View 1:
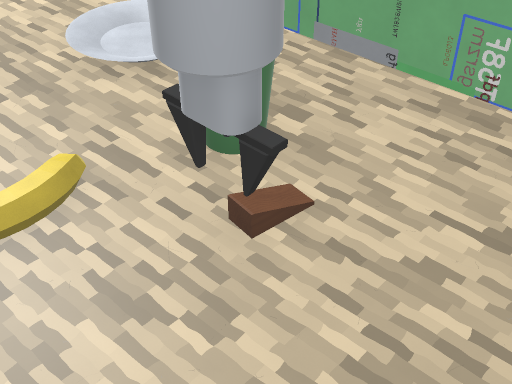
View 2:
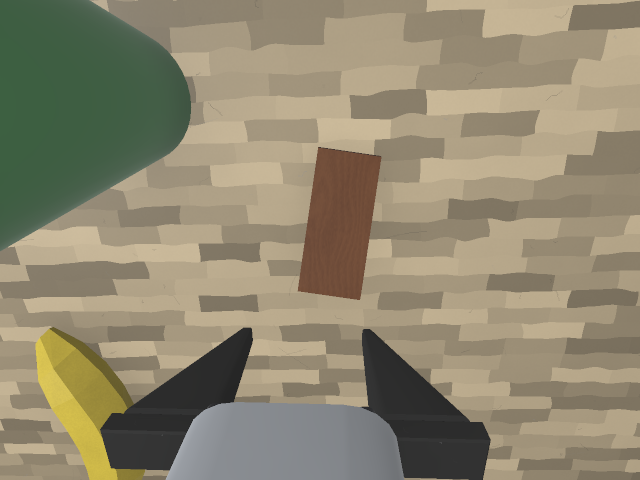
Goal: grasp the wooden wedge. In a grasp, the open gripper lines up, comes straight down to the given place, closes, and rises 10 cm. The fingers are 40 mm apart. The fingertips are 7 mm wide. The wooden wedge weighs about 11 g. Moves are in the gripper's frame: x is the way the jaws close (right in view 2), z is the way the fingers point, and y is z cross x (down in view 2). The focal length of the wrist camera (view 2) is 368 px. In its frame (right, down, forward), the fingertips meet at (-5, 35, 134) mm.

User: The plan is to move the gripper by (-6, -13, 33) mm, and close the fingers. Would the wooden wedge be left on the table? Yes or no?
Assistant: Yes

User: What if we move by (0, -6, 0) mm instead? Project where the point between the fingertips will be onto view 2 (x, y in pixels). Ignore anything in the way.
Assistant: (306, 322)

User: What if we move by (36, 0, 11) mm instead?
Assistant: (402, 320)

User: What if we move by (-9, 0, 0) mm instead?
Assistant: (282, 335)

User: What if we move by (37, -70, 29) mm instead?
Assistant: (408, 128)

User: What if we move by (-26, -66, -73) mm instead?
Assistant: (31, 220)

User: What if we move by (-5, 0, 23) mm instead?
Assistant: (298, 303)

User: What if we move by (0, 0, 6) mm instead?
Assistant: (308, 326)
